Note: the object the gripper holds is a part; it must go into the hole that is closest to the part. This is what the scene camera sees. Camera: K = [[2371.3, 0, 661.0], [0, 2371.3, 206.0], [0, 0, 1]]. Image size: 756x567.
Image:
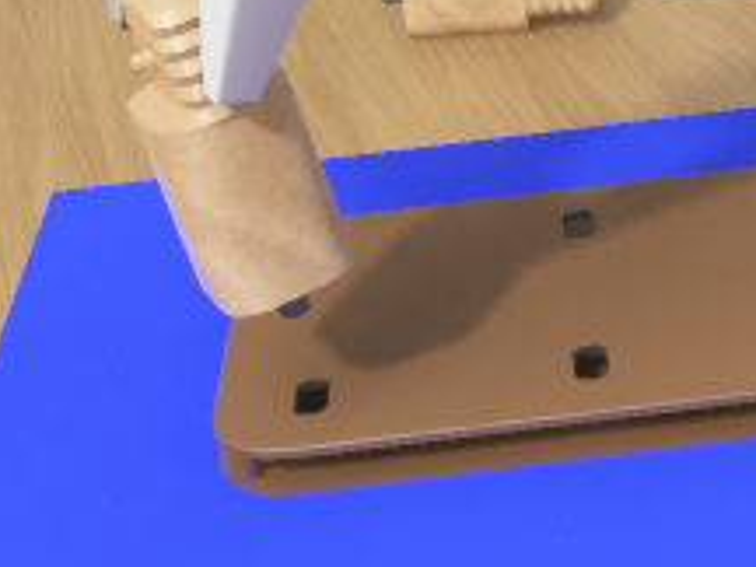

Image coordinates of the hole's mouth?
(311, 396)
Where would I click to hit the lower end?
(291, 305)
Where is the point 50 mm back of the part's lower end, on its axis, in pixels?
(182, 28)
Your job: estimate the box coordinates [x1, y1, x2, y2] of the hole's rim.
[293, 379, 330, 415]
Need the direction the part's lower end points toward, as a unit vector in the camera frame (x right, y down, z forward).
[0.26, 0.86, 0.44]
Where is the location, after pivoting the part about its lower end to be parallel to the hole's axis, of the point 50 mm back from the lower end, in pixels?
(235, 17)
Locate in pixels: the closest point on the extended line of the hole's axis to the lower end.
(292, 298)
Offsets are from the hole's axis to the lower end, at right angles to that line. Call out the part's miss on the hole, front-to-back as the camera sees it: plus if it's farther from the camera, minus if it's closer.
-2.5 mm
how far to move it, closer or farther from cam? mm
farther, 2.5 mm
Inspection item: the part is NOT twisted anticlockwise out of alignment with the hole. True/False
False
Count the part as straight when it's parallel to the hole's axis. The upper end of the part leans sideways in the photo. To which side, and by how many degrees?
Left, 9°
